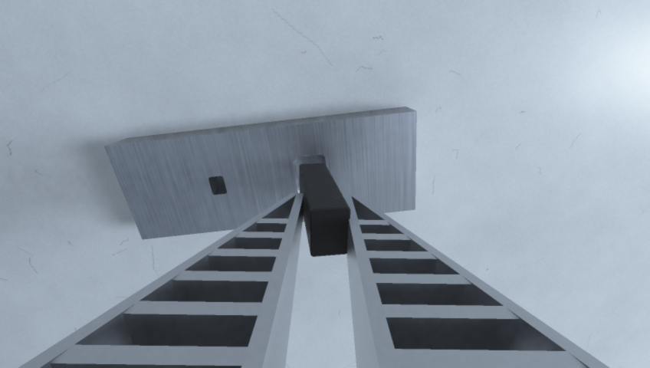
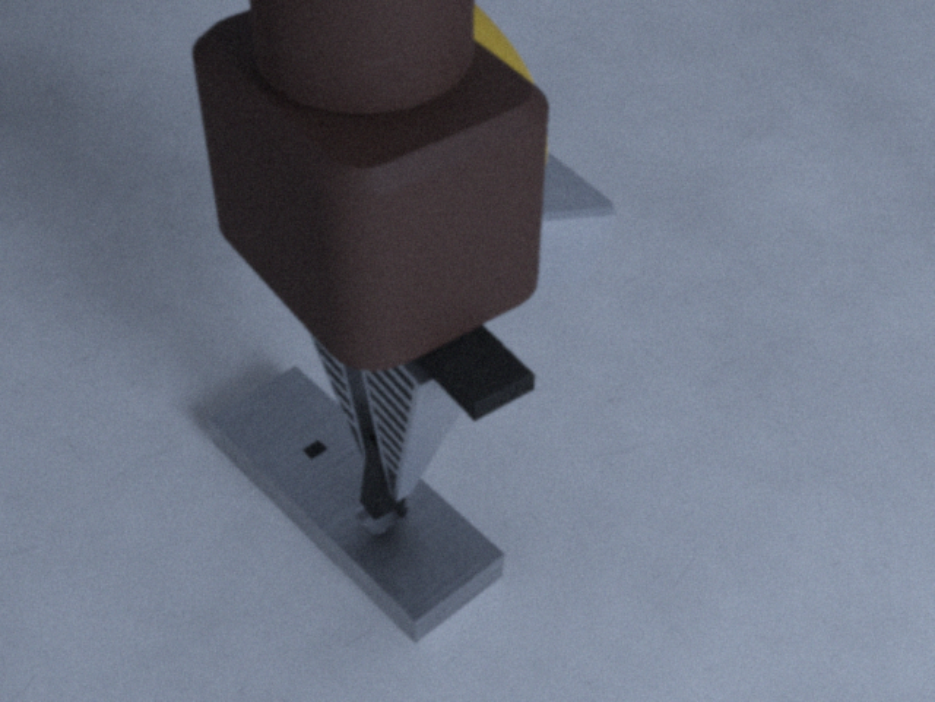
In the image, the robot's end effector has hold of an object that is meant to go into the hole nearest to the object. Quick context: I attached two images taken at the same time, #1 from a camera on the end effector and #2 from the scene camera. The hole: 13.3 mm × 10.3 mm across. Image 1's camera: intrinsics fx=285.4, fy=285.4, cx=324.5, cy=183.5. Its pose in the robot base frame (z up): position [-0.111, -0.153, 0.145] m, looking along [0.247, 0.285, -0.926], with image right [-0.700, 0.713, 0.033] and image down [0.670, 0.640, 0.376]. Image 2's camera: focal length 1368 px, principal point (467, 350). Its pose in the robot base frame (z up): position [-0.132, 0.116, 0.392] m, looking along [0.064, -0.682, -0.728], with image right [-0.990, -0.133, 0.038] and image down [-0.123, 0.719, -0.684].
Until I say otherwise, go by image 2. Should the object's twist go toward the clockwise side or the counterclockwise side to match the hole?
counterclockwise
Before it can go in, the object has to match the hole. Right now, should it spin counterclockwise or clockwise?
counterclockwise
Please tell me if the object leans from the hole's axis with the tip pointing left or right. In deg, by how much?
5 degrees left
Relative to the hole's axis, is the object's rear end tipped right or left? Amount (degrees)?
5 degrees right
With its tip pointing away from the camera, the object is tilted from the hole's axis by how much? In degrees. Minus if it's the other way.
+5
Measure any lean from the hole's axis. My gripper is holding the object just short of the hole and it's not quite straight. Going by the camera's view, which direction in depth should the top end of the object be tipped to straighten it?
Away from the camera
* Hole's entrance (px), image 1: (312, 175)
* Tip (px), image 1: (312, 180)
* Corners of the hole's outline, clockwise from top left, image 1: (294, 158), (324, 154), (328, 191), (299, 194)
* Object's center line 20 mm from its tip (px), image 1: (321, 206)
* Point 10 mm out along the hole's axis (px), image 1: (311, 186)
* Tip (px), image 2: (382, 502)
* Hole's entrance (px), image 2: (381, 512)
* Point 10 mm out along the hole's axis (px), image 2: (381, 492)
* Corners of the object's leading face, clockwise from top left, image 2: (358, 500), (390, 483), (406, 504), (373, 521)
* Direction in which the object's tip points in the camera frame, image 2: [-0.13, 0.62, 0.77]
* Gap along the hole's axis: 5.3 mm
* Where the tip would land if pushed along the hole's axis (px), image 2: (382, 512)
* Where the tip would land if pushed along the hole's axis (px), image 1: (312, 175)
